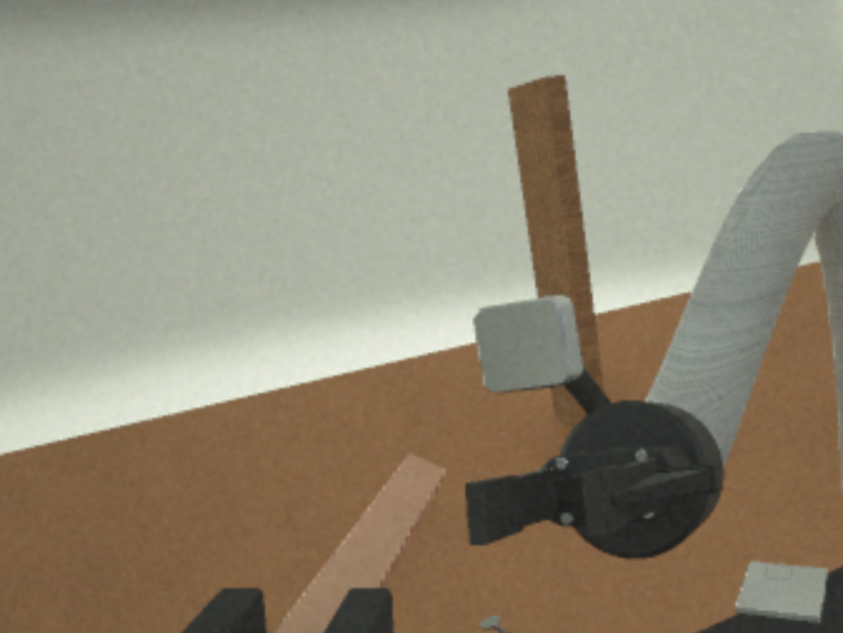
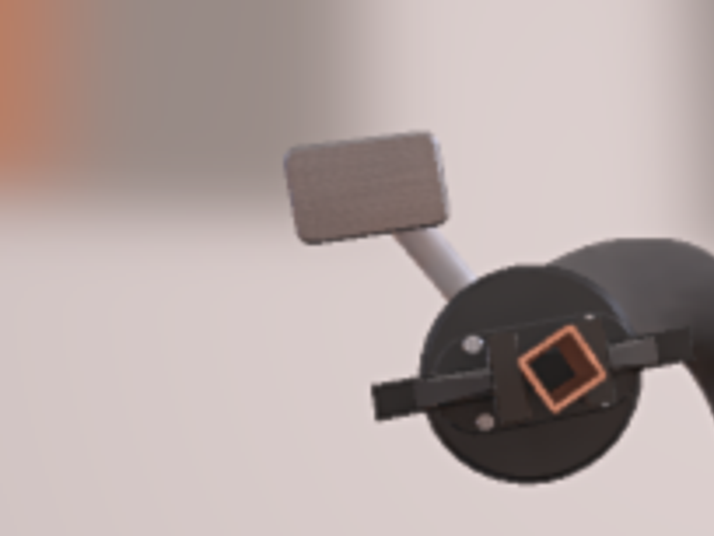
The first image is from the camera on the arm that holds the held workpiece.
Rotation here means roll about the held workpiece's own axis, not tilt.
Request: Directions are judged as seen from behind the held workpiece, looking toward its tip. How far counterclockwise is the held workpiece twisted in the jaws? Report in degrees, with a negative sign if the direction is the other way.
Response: -24
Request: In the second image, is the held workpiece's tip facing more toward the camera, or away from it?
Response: Toward
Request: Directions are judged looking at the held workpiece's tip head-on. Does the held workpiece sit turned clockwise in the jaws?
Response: No
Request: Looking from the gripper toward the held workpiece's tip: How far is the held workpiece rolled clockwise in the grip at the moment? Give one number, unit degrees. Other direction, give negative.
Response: 24
